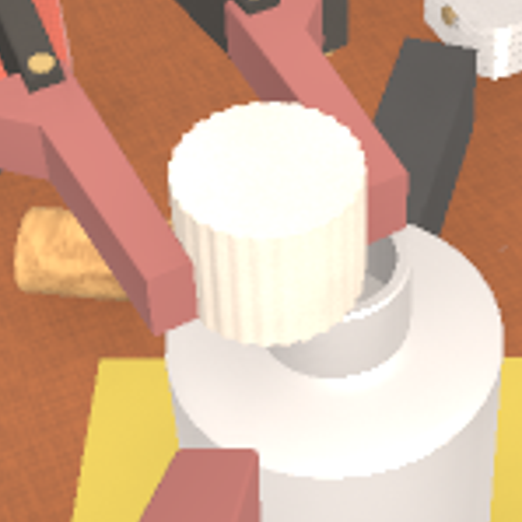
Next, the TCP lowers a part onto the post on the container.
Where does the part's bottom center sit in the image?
(272, 274)
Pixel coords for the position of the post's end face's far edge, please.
(328, 203)
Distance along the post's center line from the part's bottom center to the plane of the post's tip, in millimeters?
1.3 mm
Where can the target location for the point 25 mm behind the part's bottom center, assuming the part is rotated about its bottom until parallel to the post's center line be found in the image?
(264, 174)
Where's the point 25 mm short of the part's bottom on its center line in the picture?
(267, 173)
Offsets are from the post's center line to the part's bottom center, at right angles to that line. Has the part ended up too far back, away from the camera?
No
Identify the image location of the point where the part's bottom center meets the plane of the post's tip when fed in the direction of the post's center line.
(273, 279)
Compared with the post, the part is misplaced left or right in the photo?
Left
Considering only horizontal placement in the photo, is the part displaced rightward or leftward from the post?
It's displaced leftward.
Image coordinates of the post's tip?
(332, 257)
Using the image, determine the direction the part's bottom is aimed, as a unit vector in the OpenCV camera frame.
[-0.05, 0.74, 0.67]
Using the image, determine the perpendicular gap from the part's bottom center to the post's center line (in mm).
11.5 mm
